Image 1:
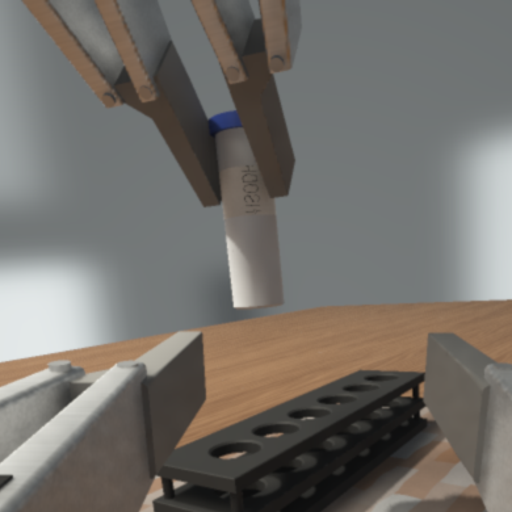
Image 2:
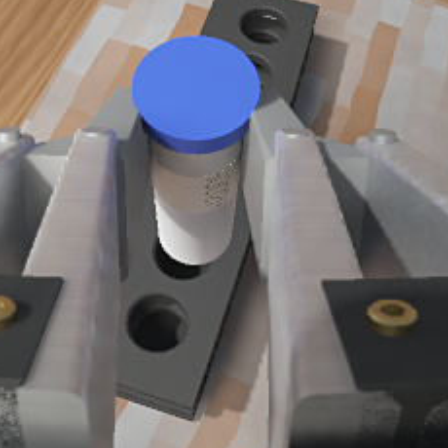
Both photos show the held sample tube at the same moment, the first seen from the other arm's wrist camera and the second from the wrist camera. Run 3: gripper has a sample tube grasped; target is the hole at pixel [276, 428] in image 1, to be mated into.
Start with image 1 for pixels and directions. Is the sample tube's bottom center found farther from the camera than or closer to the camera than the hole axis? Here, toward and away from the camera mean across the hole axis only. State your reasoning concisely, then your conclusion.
Image 1: bottom at (259, 306), hole at (276, 428)
Image 2: bottom at (195, 231), hole at (183, 251)
Let g be the gap along the axis, d the offset away from image 1's camera, and s the offset to the right in image 1
s ≈ -2.2 mm
In image 1 it looks 54.6 mm out along the axis: 0.96 g + 0.29 d = 54.6
In image 2 it looks 5.8 mm out along the axis: 0.37 g + 0.88 d + 0.29 s = 5.8
Solving: g = 62.6 mm, d = -19.0 mm
So: Closer
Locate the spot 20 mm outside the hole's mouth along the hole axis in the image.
(272, 390)
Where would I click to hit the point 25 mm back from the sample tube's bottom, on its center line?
(253, 249)
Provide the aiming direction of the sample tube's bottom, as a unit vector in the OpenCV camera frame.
[0.09, 0.97, 0.21]
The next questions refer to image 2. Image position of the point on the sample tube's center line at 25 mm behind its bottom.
(195, 195)
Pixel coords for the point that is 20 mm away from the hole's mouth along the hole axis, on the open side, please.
(183, 231)
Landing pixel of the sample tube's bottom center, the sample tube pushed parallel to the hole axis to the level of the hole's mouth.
(194, 294)
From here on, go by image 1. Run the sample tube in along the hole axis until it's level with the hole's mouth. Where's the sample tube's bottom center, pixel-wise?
(272, 440)
